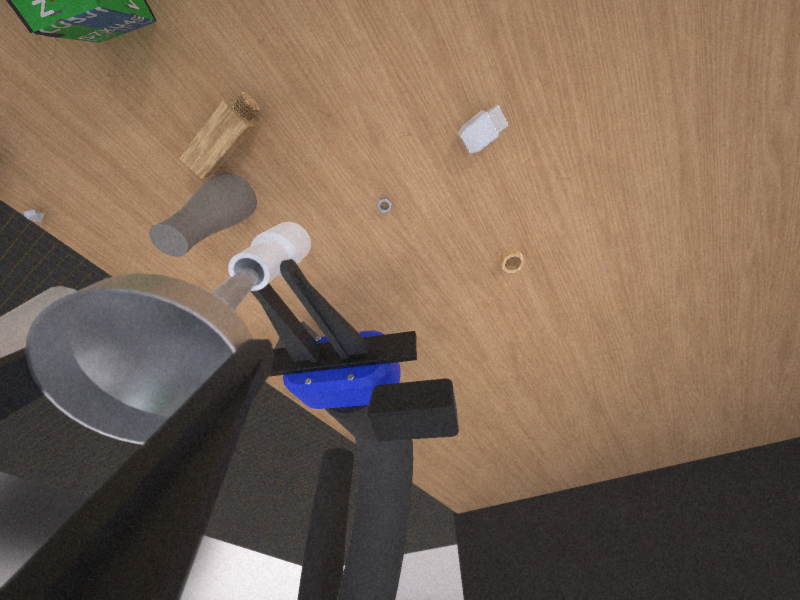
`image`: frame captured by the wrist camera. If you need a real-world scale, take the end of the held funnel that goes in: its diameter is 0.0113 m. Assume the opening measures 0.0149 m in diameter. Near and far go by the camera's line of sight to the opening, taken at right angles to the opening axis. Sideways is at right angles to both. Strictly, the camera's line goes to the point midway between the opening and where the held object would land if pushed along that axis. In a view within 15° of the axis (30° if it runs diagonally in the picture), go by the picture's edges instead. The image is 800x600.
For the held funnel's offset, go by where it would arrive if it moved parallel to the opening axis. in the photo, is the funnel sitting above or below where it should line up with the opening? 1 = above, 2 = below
2
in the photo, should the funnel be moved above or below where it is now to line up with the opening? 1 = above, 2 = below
1
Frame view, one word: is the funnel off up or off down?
down
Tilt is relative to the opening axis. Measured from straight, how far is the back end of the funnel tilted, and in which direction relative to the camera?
5°, toward the camera
